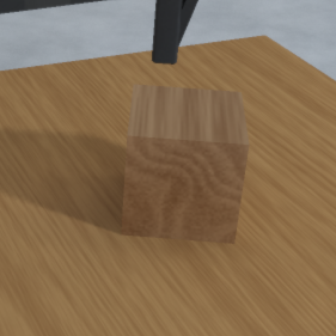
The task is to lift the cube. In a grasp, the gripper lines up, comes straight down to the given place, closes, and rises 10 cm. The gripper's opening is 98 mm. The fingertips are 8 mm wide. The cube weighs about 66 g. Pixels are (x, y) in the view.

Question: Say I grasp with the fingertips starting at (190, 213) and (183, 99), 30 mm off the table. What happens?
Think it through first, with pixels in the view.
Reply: Way in: clear.
The fingers overlap it by 18 mm from their tips.
Width at the pads: 47 mm
Once gripped, the pads press on it head-on.
Weight: about 66 g
Center of mass: (182, 161), 1 mm horizontally from the middle of where it's gripped
The pads can hold that.
Answer: It's held firmly, and lifts cleanly.
